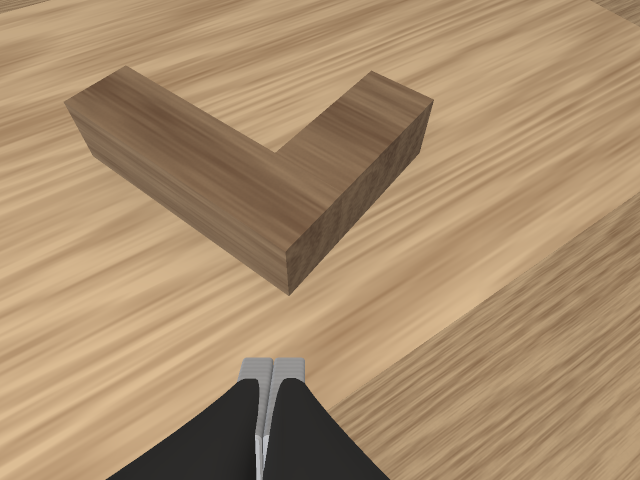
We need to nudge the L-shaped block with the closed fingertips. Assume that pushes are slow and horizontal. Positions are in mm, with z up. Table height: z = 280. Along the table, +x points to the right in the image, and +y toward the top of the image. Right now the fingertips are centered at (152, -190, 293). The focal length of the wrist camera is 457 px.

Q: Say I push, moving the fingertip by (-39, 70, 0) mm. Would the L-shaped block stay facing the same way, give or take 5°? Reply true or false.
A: false

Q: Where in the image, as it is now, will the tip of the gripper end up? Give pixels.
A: (178, 186)

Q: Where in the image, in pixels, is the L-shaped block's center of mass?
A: (257, 165)

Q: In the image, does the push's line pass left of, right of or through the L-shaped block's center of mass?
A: Left of it
